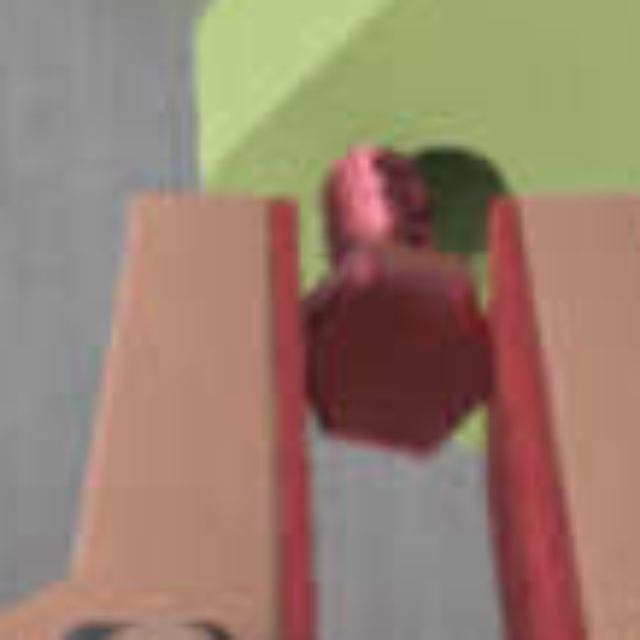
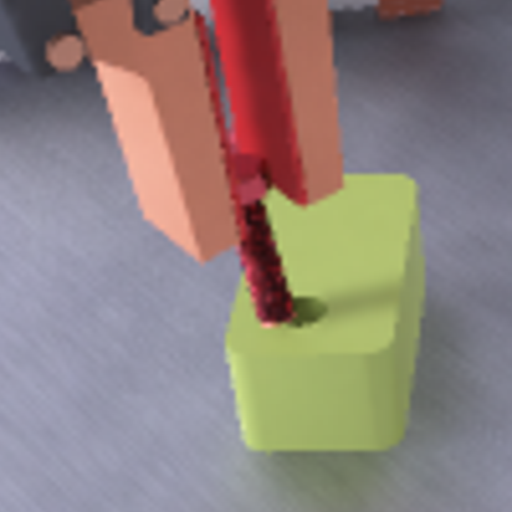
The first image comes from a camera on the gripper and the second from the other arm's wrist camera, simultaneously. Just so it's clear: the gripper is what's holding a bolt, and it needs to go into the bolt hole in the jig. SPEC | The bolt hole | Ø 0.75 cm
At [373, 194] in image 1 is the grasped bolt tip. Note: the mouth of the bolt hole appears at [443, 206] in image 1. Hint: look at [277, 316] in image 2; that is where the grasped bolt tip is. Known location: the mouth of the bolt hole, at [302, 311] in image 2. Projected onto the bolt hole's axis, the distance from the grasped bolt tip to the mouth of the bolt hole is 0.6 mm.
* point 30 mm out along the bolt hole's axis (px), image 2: [277, 154]
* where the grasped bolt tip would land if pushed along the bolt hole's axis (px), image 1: [372, 189]
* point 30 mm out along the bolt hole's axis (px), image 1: [493, 500]
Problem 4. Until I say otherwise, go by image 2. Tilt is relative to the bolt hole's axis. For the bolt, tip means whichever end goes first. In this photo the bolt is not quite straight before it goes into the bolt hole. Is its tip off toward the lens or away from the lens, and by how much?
Toward the lens, 8.1°
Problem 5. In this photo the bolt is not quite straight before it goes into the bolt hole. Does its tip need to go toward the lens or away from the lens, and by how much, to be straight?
Away from the lens, 8.1°
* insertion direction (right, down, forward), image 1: [-0.02, -0.38, 0.92]
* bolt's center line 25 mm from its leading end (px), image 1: [395, 352]
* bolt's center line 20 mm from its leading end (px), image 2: [244, 206]
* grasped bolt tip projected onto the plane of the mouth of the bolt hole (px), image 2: [277, 319]
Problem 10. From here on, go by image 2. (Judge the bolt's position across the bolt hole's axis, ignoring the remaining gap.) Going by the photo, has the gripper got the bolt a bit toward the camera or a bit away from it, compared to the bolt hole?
A bit toward the camera, 1 mm.
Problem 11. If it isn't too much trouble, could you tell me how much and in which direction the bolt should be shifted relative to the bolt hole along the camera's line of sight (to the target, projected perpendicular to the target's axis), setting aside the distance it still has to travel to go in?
1 mm away from the camera
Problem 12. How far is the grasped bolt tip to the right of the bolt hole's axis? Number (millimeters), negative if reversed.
-4
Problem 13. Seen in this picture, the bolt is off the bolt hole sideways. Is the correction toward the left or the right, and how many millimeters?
Toward the right, 4 mm
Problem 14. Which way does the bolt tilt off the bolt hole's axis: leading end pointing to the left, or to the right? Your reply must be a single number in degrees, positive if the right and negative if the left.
+6.0
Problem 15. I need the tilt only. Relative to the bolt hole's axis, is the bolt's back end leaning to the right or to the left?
left
